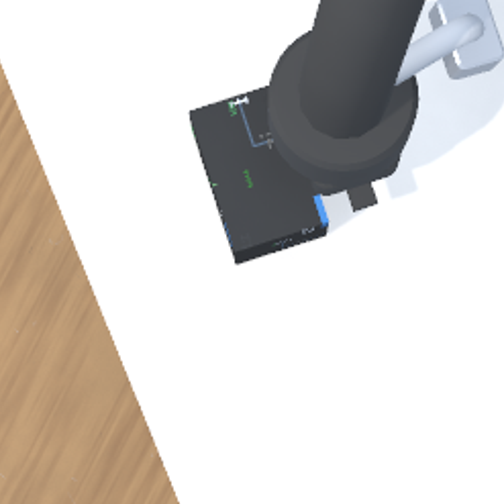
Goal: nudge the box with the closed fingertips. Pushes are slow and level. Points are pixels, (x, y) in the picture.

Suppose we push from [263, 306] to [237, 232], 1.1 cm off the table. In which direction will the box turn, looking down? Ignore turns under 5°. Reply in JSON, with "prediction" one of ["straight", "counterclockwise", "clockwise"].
{"prediction": "clockwise"}
